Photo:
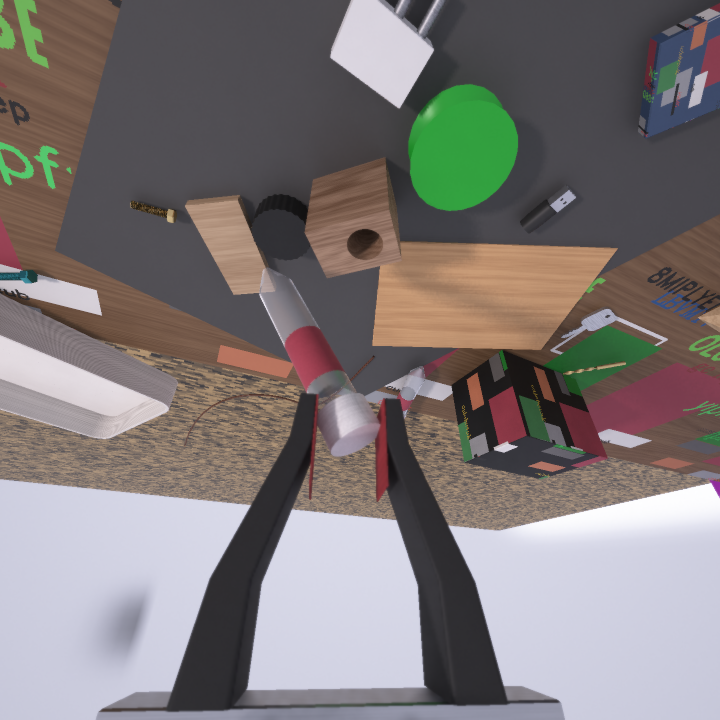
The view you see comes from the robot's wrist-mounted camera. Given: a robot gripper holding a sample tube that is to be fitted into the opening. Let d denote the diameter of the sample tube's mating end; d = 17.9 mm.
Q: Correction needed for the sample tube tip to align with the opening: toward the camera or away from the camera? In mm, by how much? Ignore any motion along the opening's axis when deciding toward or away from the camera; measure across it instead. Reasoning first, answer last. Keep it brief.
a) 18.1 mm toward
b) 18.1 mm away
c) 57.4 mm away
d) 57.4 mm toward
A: Tip at (266, 271), opening at (365, 245)
Gap along the axis ≈ 11.3 mm
Pushed straight in, it lands at (270, 257)
Its miss has a component of 27.9 px away from the camera
Scale that way ≈ 1.54 px/mm
Offset = 27.9 / 1.54 = 18.1 mm
Answer: a
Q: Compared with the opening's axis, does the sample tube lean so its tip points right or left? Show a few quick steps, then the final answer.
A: Tip at (266, 271)
50 mm back along its center line: (301, 336)
If it were straight, that would be at (249, 346)
The difference has a component of 51.4 px right
At about 2.28 px/mm, that's 51.4 / 2.28 = 22.5 mm
Its back end leans asin(22.5 / 50) = 27° that way, so its tip points left
Answer: left
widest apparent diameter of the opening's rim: 36 px
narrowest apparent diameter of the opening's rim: 31 px
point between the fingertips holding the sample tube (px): (348, 409)
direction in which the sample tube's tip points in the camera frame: [-0.45, -0.73, 0.51]
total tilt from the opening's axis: 27°
